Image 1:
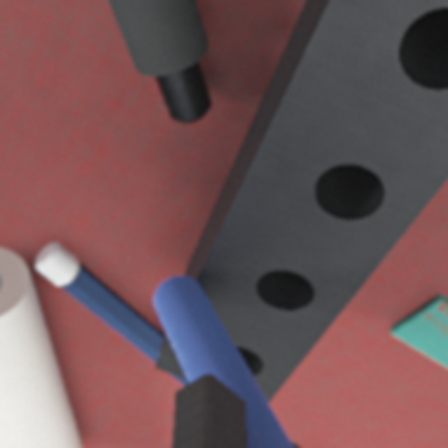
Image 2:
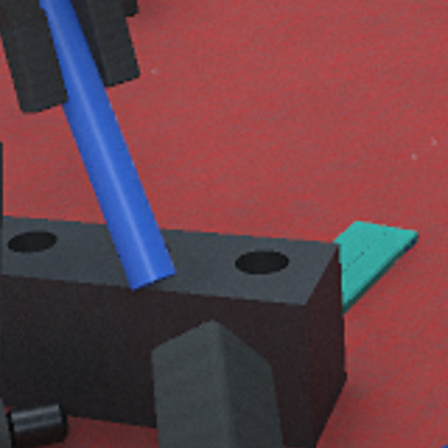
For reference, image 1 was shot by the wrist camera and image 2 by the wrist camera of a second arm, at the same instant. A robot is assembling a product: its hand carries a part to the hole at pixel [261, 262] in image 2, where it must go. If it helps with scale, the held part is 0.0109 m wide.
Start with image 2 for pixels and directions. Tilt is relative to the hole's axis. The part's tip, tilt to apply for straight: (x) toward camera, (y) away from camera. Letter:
y

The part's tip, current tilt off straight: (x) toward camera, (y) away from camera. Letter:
x

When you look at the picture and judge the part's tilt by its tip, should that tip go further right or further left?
The tip should go further left.

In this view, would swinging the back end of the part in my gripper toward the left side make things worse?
Yes

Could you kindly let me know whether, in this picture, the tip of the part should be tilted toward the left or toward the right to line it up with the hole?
The tip should be tilted toward the left.

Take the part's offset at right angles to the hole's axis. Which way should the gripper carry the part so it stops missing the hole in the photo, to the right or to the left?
It should carry it to the right.

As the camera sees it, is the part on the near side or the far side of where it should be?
the near side
